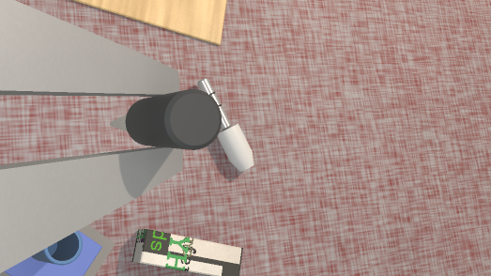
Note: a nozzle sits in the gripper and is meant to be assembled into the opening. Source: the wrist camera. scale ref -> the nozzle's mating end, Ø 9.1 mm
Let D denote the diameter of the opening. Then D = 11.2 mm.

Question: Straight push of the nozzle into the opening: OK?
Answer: Not yet. Swing the nozzle's rear end 11 degrees toward the top of the picture, pivoting on its tip. Move the nozzle 14 mm to the left and 44 mm toward the bottom of the picture. Then slide it straight in.
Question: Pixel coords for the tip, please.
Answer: [112, 123]
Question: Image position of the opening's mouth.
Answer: [63, 244]
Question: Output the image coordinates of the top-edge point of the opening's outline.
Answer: [64, 228]
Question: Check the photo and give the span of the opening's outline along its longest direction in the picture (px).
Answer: 33 px
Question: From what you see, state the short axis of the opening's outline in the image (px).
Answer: 31 px
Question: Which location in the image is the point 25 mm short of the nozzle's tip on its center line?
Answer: [127, 122]
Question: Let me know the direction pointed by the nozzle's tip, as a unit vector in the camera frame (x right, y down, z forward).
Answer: [-0.35, 0.05, 0.94]
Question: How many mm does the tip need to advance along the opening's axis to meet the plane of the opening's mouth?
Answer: Can't tell exactly from nearly end-on: about 0 to 15 mm. A side view would settle it.
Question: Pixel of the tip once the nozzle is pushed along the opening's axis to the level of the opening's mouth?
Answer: [106, 128]
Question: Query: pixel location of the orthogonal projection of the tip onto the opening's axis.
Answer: [67, 244]
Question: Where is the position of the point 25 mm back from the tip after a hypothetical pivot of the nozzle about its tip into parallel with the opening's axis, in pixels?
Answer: [130, 109]
